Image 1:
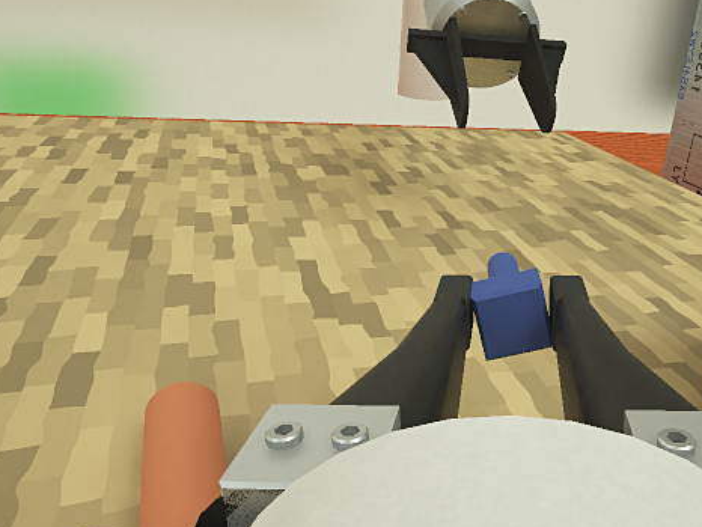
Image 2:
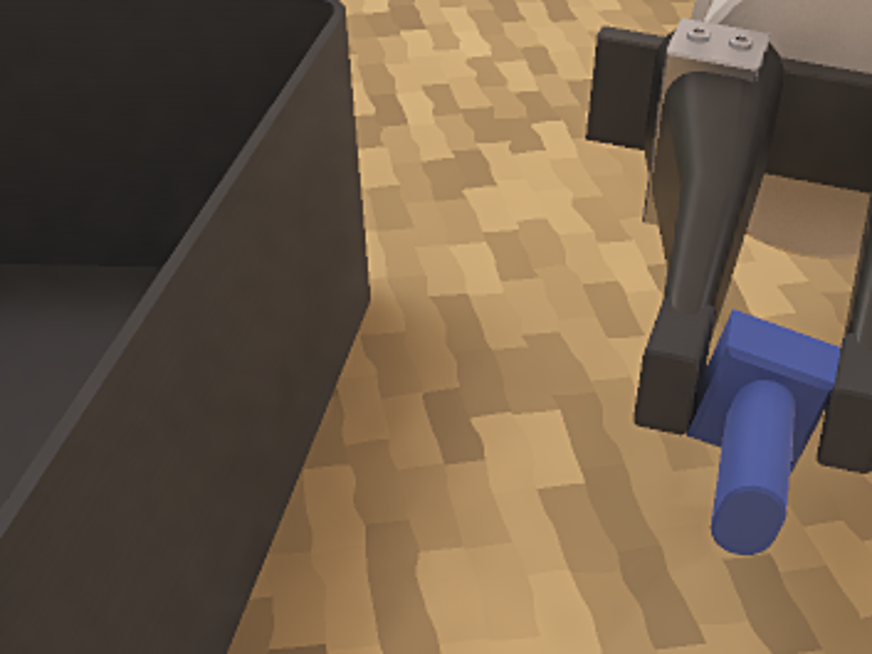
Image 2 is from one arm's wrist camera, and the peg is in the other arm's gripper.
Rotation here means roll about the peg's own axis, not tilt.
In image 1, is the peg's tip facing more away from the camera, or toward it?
away

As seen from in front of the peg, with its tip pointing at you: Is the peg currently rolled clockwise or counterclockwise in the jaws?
clockwise

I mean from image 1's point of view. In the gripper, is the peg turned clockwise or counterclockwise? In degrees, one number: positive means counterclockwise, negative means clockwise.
12
